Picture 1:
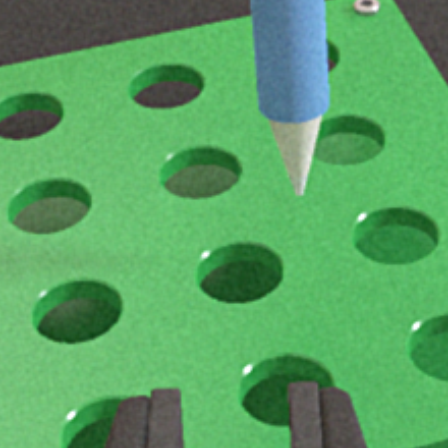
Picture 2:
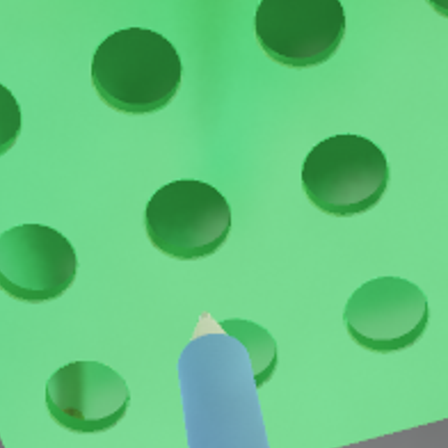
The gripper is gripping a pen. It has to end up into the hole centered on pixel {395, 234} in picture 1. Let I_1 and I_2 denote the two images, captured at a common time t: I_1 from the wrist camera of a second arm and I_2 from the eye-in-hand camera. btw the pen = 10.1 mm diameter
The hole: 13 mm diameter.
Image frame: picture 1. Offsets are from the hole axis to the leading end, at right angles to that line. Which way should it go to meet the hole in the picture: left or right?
Right
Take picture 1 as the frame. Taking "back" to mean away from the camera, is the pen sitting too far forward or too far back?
too far forward
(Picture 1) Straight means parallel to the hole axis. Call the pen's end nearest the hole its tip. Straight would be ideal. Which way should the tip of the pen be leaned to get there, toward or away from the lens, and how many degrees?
Away from the lens, 5°
